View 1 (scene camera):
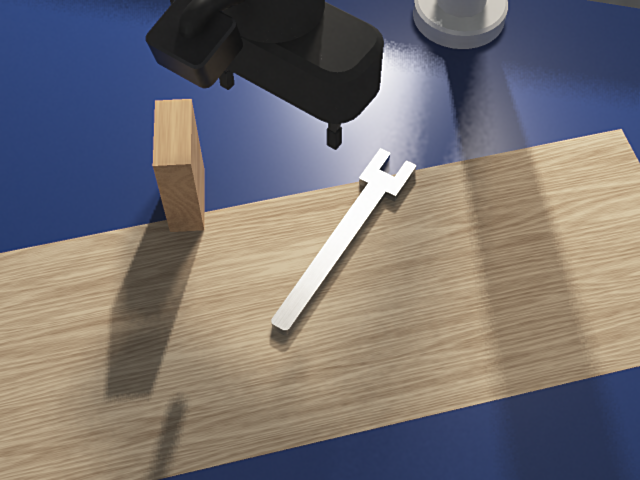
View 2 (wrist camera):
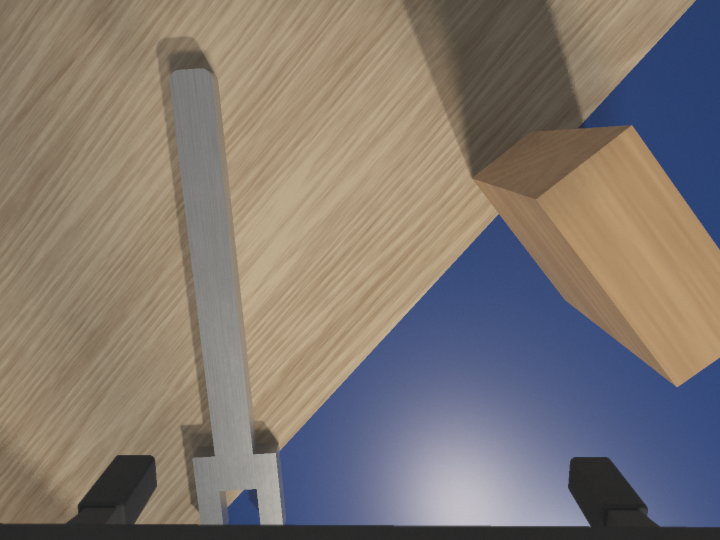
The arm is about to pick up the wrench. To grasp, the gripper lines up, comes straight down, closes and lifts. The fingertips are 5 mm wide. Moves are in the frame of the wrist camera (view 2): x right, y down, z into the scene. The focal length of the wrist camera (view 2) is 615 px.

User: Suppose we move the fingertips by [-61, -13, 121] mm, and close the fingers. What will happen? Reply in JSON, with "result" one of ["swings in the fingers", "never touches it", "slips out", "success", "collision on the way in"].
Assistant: {"result": "success"}

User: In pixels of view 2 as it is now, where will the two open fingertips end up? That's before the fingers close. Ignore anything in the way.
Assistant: [105, 342] and [319, 343]

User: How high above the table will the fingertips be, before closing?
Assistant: 5 mm
